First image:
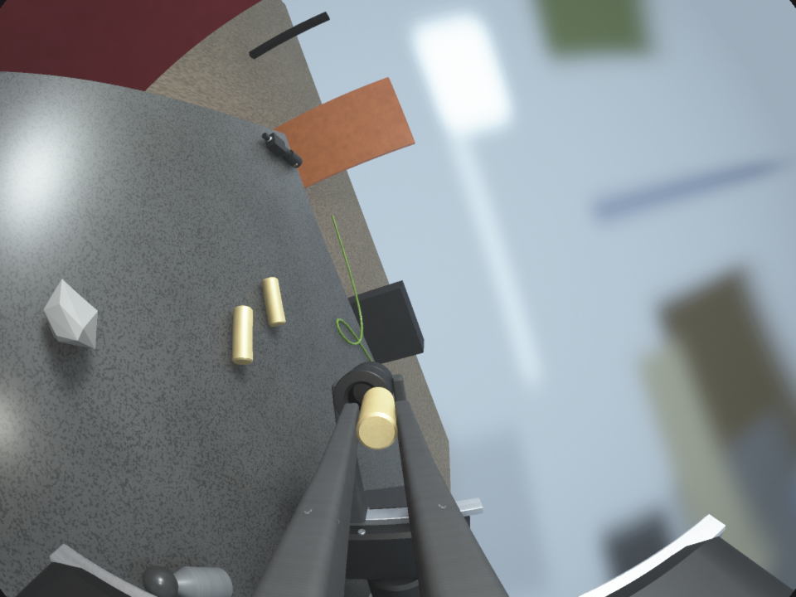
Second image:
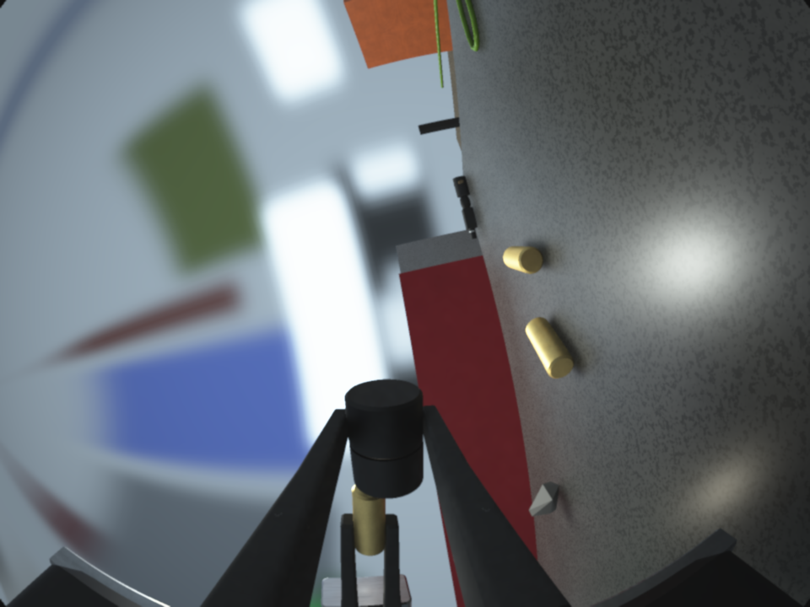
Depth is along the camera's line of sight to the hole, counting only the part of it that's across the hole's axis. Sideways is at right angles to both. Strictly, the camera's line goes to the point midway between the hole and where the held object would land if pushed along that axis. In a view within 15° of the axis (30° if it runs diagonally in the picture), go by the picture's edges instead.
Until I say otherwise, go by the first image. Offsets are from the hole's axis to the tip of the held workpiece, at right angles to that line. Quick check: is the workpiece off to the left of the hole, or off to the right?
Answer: It's off to the right.
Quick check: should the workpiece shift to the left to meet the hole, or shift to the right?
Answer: It should shift to the left.
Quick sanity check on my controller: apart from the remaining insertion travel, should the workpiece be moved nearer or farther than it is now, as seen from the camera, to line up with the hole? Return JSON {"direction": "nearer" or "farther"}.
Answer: {"direction": "farther"}
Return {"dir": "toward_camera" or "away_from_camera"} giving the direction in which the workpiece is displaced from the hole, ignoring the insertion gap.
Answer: {"dir": "toward_camera"}
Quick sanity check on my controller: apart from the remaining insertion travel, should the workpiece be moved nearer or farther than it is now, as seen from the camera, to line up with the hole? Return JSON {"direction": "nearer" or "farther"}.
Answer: {"direction": "farther"}
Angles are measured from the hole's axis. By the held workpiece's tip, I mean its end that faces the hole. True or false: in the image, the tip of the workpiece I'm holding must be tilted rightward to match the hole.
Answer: True
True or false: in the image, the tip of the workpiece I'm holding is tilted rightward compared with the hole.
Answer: False
